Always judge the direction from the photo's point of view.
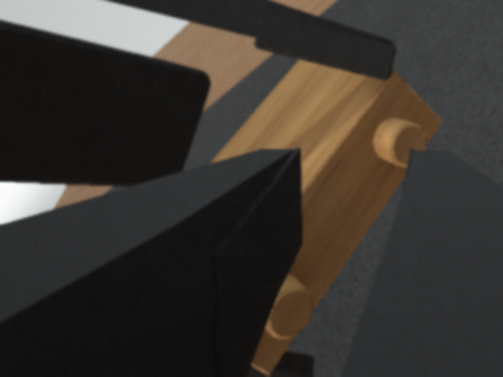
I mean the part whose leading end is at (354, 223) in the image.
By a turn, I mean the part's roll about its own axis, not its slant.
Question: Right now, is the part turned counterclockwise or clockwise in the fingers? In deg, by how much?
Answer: 26.6° clockwise
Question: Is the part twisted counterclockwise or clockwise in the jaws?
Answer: clockwise
